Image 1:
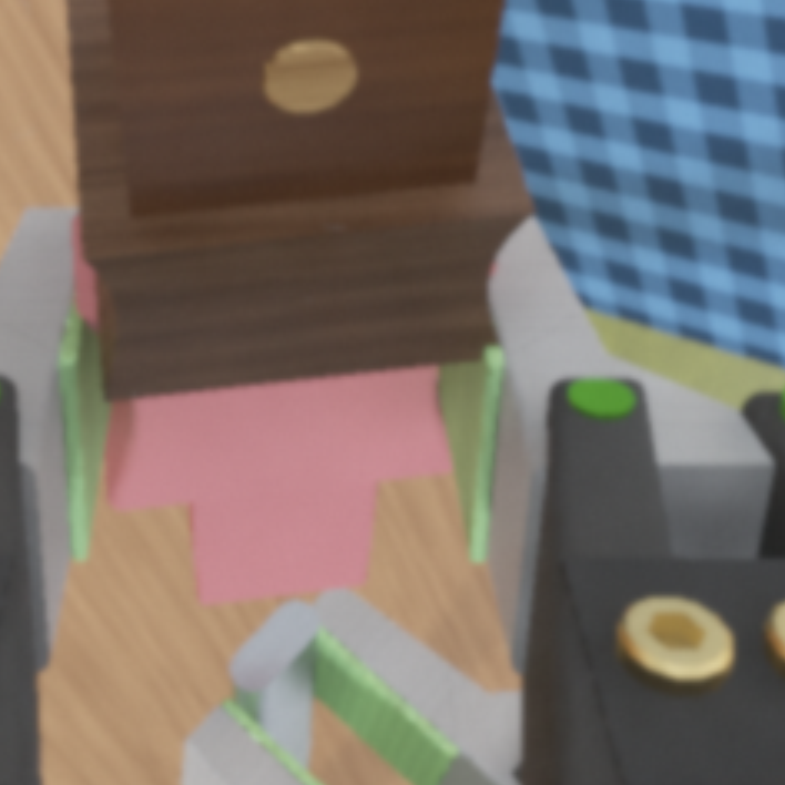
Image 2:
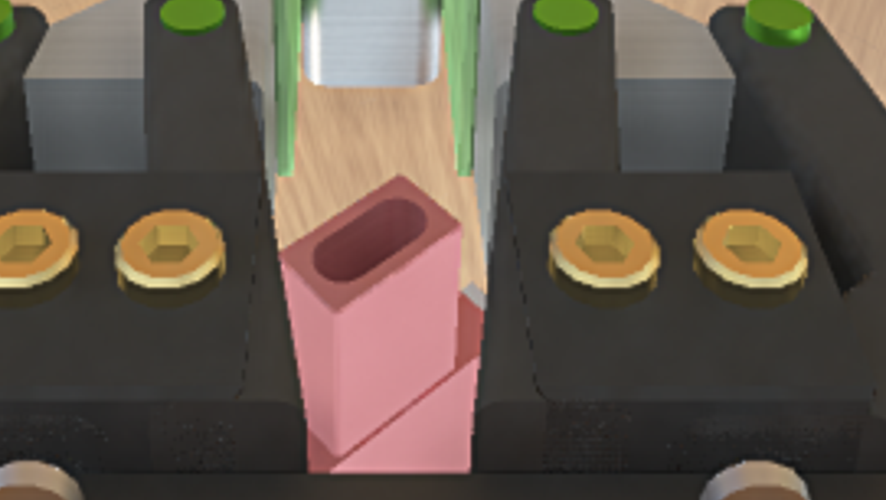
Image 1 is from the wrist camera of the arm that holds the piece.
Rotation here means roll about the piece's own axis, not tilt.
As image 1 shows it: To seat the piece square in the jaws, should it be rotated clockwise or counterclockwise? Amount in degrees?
8° clockwise
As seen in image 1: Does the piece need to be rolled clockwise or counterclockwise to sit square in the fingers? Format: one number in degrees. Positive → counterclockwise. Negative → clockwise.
-8
